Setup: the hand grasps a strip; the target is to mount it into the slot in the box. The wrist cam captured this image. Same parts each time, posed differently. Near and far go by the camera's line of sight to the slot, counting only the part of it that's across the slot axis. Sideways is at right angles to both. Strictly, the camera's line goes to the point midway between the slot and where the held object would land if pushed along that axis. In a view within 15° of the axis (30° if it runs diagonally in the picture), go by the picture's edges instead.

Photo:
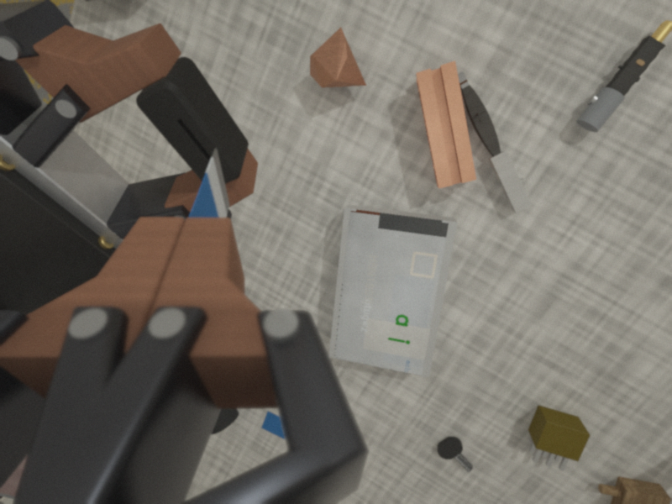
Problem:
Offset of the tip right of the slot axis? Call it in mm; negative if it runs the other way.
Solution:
+7
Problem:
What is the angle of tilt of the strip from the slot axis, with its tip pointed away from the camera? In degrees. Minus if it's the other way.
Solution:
0
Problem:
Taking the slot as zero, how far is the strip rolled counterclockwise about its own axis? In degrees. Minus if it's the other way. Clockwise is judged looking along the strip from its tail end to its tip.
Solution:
-26
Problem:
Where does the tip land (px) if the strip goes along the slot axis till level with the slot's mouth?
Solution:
[230, 153]
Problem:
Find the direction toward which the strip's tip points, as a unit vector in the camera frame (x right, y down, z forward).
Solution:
[-0.02, -0.72, 0.69]
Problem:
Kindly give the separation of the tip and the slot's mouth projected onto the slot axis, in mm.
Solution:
12 mm

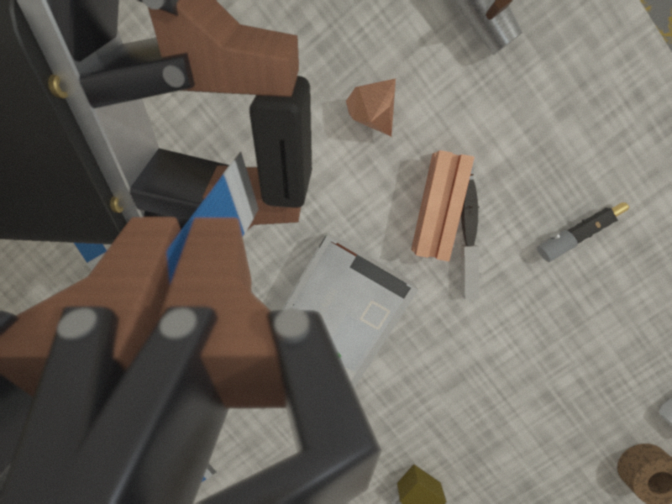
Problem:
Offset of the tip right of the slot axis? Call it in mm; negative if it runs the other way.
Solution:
-7
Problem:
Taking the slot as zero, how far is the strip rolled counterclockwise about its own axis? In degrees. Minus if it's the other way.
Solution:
+7
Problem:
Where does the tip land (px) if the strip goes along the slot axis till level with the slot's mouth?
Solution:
[254, 171]
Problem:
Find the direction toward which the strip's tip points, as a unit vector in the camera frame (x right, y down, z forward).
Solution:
[0.20, -0.69, 0.70]
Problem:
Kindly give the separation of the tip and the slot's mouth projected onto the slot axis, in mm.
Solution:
5 mm

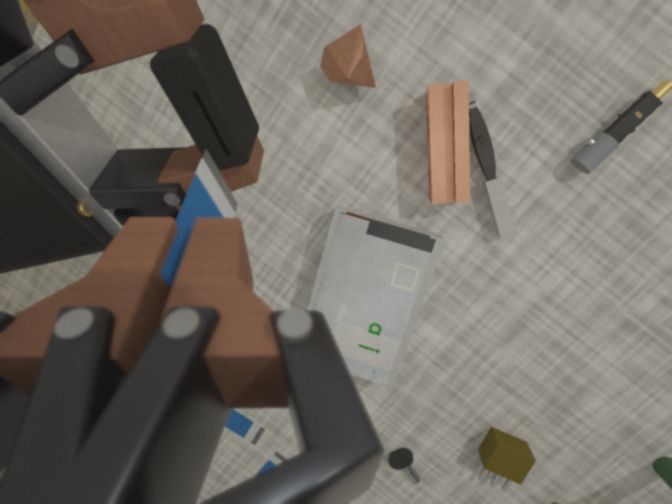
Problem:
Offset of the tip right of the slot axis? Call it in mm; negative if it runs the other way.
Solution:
+7
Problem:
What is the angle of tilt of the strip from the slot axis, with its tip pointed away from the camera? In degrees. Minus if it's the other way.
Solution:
+2
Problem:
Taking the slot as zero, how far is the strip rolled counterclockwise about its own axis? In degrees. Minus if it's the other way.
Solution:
0
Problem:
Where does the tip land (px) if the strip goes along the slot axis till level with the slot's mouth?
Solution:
[229, 160]
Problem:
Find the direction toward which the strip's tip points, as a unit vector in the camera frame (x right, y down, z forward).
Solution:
[-0.02, -0.72, 0.69]
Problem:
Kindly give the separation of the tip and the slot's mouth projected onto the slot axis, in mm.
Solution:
8 mm

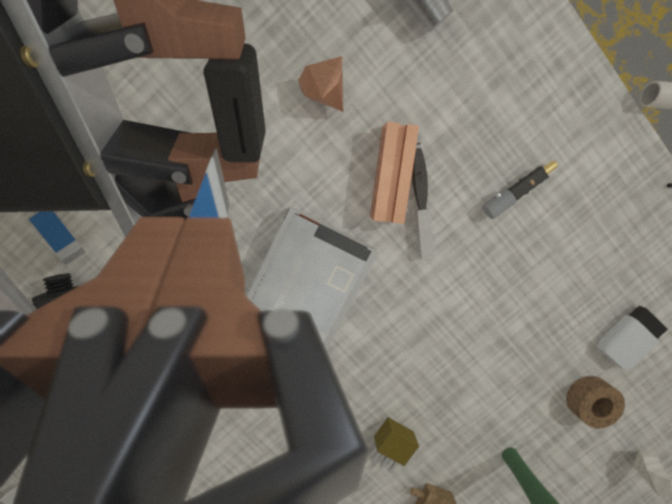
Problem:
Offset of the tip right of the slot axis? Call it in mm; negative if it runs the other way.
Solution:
0
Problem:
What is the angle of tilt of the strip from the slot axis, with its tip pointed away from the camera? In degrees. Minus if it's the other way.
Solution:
0
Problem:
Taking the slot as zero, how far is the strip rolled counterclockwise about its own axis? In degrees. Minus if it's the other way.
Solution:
0
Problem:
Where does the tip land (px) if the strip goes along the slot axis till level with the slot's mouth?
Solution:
[239, 128]
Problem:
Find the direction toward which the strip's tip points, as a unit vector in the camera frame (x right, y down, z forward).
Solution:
[-0.02, -0.72, 0.69]
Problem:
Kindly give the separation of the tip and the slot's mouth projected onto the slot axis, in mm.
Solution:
26 mm

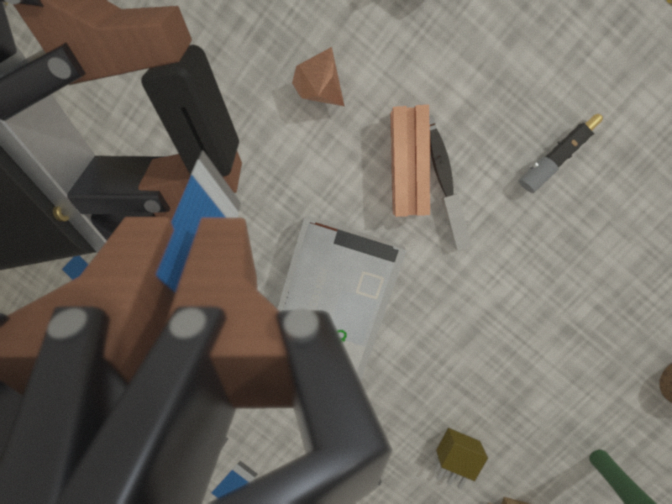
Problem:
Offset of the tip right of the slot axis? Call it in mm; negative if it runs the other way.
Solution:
+9
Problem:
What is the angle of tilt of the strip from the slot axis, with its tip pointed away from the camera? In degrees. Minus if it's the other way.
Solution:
-1
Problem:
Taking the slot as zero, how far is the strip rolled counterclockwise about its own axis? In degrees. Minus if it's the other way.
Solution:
+11
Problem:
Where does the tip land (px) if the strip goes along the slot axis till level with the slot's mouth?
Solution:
[229, 154]
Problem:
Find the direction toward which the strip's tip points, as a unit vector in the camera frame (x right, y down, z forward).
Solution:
[-0.02, -0.72, 0.69]
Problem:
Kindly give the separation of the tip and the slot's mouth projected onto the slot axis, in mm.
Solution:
12 mm

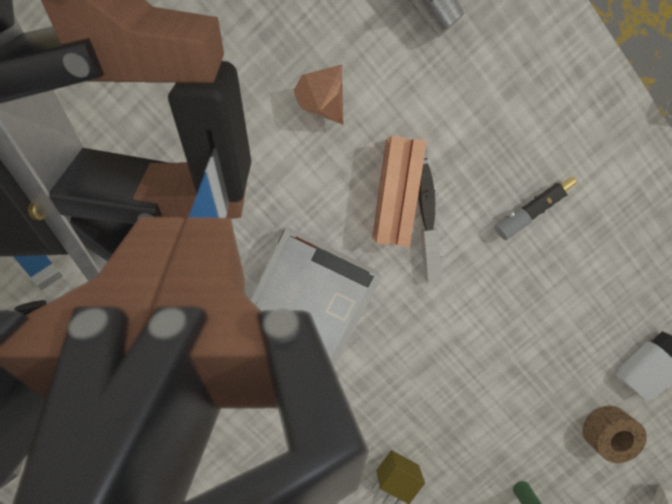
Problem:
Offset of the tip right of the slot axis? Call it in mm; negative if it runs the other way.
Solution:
+2
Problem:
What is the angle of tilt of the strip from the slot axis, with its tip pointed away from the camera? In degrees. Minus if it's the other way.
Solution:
0
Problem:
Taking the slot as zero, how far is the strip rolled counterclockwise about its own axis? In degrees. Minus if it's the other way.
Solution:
0
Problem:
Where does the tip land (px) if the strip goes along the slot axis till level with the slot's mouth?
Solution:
[222, 177]
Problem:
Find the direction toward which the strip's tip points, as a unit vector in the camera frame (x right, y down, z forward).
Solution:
[-0.02, -0.73, 0.69]
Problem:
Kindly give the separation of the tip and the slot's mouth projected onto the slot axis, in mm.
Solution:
0 mm

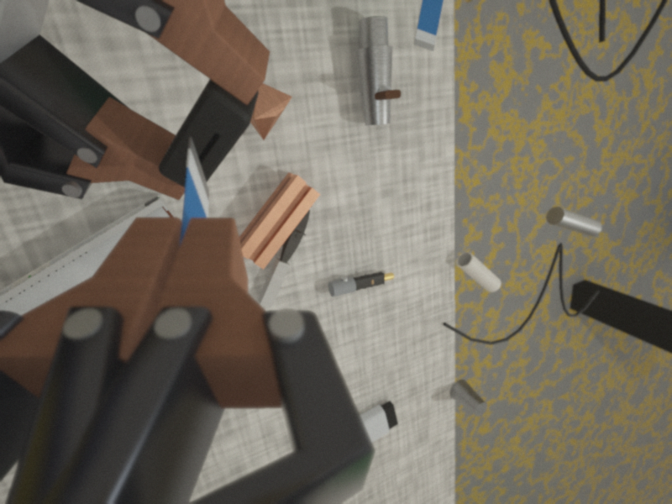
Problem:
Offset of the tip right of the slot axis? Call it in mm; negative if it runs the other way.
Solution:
0
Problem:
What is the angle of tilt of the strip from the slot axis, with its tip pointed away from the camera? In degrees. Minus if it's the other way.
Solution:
-3
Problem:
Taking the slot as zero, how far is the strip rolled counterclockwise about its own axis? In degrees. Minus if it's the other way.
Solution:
+40
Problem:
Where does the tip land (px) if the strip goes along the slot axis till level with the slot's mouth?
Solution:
[206, 149]
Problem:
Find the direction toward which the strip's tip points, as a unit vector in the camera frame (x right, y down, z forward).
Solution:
[-0.16, -0.81, 0.57]
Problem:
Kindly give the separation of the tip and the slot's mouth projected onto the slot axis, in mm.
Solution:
8 mm

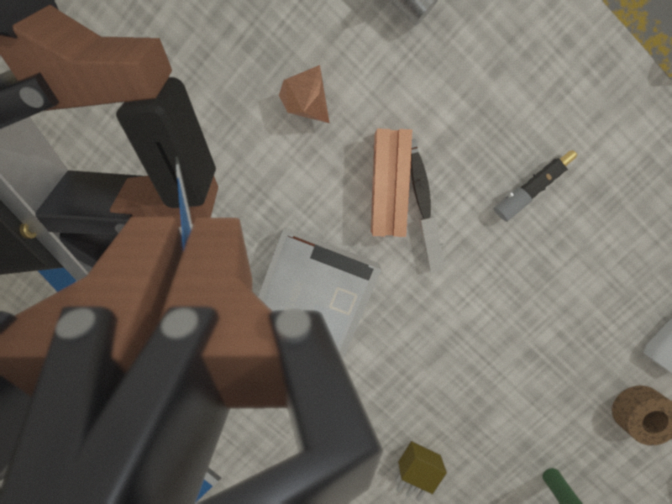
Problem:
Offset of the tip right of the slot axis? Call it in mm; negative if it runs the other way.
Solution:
+4
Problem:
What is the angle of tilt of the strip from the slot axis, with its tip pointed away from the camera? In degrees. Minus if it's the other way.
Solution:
+14
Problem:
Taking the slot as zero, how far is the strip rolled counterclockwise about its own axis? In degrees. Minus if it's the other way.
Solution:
-11
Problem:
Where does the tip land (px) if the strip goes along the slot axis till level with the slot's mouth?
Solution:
[190, 171]
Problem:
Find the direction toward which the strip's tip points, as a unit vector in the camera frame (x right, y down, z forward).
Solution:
[-0.33, -0.64, 0.70]
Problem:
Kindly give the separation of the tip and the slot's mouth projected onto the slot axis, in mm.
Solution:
7 mm
